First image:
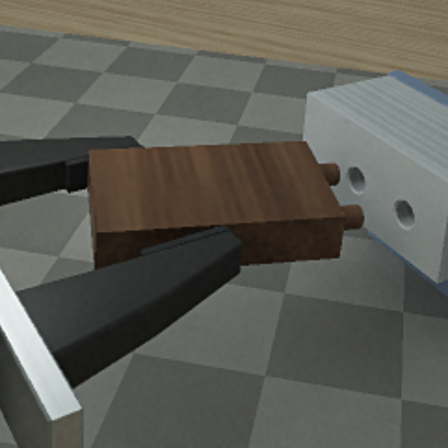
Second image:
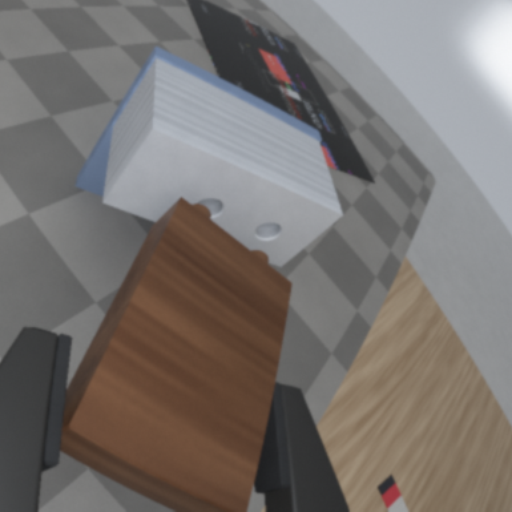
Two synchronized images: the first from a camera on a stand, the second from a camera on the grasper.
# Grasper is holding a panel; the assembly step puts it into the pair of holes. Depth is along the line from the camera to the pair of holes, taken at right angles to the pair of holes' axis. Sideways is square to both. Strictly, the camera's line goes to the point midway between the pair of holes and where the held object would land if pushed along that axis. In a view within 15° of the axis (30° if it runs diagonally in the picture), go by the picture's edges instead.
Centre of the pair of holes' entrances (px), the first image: (379, 196)
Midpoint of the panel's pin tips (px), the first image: (348, 194)
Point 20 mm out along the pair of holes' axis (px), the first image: (319, 215)
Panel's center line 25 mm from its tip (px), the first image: (257, 199)
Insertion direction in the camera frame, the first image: [0.83, -0.11, 0.55]
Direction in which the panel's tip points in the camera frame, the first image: [0.97, 0.00, 0.26]
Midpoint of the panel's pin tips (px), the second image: (229, 235)
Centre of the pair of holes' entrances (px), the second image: (239, 220)
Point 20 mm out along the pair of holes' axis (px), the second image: (247, 282)
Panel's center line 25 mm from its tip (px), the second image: (206, 306)
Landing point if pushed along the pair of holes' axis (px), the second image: (227, 214)
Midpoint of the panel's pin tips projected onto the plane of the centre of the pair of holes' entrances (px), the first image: (368, 188)

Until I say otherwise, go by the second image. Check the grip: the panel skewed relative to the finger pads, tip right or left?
Right

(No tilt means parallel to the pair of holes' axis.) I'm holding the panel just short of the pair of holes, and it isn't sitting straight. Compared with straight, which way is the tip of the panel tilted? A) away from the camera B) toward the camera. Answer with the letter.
A

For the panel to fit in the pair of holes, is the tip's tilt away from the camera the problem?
Yes

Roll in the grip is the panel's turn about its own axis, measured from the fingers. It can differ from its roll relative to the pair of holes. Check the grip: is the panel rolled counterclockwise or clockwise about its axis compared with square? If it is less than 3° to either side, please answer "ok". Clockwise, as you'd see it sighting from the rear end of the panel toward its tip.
Clockwise

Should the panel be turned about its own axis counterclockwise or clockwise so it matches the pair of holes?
Counterclockwise

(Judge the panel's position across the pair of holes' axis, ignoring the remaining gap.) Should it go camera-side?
No.

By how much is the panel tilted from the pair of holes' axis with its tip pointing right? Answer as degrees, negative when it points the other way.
14.8

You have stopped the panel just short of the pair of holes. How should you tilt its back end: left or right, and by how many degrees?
Right, 14.8°

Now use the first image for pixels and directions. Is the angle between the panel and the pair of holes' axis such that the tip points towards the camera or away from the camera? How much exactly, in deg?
15.5° towards

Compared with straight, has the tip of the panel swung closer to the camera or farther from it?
closer

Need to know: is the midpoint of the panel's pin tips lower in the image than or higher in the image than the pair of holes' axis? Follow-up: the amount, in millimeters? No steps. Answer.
2.9 mm higher
